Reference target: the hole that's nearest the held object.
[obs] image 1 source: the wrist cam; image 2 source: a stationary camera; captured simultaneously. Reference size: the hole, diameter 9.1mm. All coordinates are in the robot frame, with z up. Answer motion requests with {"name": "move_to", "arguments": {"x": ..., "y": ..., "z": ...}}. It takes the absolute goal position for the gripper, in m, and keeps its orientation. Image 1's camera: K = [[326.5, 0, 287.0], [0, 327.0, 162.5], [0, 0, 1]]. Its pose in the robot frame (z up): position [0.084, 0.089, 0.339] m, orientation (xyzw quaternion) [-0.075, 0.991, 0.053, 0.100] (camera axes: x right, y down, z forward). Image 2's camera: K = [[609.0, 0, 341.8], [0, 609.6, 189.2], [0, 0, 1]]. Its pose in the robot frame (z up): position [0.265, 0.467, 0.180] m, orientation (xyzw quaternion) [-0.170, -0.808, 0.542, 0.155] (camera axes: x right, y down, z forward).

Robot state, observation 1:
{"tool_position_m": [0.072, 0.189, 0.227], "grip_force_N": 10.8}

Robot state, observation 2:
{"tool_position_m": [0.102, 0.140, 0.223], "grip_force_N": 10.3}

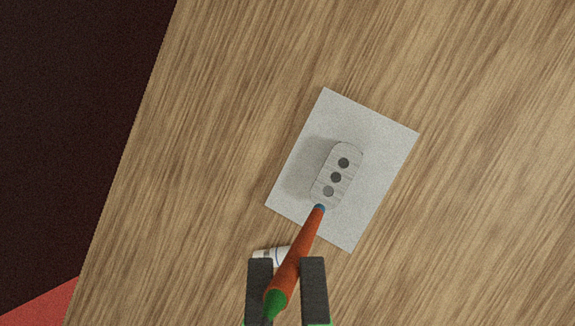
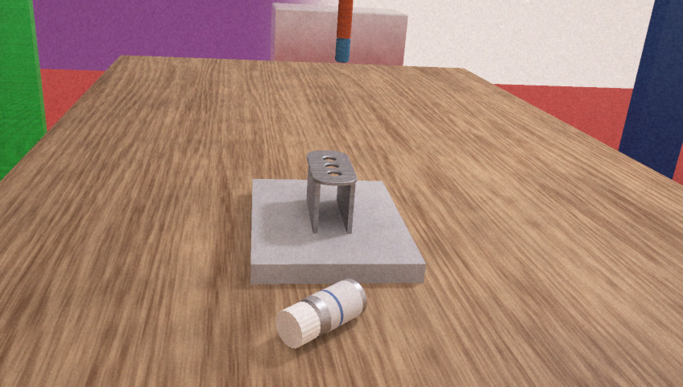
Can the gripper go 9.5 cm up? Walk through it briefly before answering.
Now at [0.102, 0.140, 0.223]
Move by [0.000, 0.000, 0.095]
x: 0.102 + 0.000 = 0.102
y: 0.140 + 0.000 = 0.140
z: 0.223 + 0.095 = 0.318
Final answer: {"name": "move_to", "arguments": {"x": 0.102, "y": 0.140, "z": 0.318}}
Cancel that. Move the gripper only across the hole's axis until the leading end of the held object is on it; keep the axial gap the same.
{"name": "move_to", "arguments": {"x": 0.102, "y": 0.140, "z": 0.223}}
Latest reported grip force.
10.3 N
